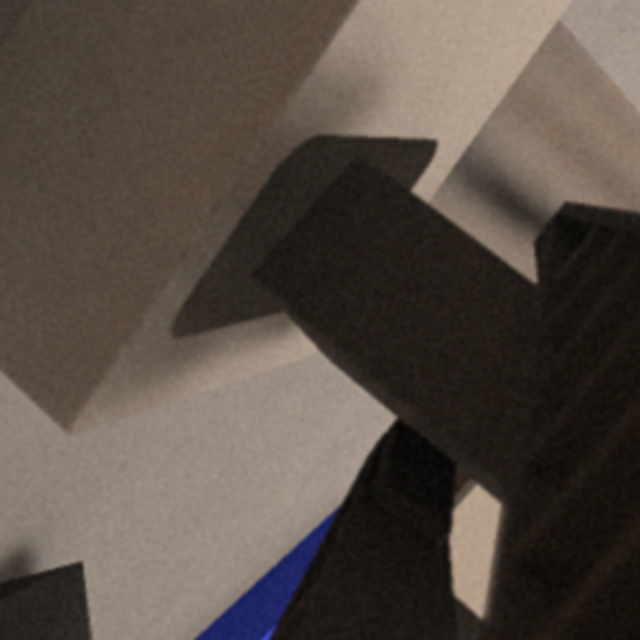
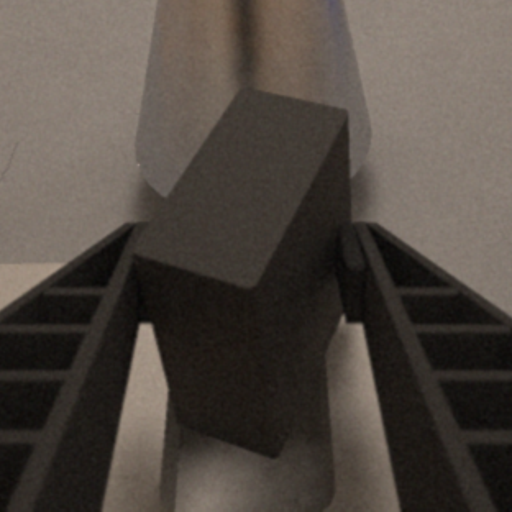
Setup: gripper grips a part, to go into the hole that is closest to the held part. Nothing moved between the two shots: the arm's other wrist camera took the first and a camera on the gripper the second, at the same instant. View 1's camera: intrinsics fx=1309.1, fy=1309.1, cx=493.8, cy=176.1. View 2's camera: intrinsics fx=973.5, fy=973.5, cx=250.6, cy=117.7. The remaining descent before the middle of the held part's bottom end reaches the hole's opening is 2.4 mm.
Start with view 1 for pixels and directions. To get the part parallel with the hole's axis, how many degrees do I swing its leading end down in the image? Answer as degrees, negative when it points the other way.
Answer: -1
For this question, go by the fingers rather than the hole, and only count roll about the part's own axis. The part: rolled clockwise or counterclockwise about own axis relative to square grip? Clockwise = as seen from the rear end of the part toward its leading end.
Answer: Clockwise
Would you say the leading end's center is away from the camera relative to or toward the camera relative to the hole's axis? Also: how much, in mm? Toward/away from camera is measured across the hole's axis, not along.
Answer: Away, 6 mm
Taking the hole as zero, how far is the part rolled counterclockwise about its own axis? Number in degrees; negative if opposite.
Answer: -24
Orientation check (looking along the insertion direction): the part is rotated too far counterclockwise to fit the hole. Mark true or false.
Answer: False
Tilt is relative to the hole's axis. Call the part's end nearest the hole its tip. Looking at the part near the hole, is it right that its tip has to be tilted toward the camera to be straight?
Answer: Yes
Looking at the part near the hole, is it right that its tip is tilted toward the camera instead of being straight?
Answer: No
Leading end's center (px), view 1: [344, 265]
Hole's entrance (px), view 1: [319, 229]
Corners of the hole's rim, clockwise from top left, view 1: [298, 133], [448, 139], [334, 299], [154, 345]
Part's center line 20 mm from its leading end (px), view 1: [499, 389]
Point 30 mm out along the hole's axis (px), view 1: [566, 435]
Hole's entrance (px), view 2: [247, 395]
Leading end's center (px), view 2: [269, 351]
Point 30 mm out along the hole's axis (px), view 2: [240, 229]
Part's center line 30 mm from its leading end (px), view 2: [250, 203]
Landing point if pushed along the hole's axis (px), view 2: [269, 363]
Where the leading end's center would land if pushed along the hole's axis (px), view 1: [326, 250]
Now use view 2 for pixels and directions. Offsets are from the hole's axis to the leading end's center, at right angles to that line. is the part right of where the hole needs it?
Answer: yes
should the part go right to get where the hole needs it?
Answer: no
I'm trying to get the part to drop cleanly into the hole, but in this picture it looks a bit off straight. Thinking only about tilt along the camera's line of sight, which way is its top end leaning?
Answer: Toward the camera
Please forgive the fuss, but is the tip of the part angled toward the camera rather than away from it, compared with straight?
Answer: No
